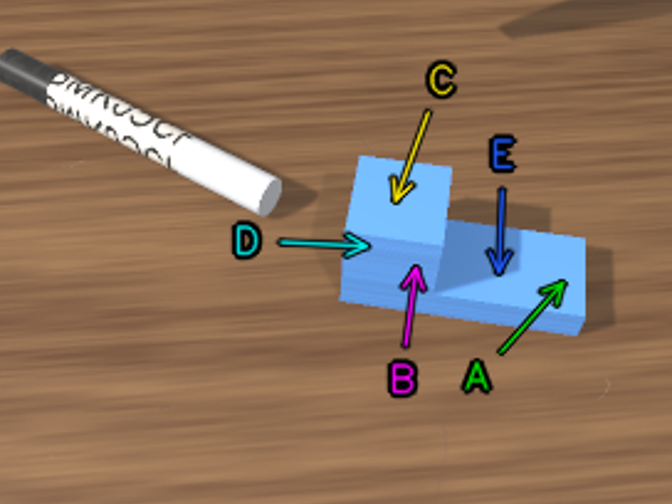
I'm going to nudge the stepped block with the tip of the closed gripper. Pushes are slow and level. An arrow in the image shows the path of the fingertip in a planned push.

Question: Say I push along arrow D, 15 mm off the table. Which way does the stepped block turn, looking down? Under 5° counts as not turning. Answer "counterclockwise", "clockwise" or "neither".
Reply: neither
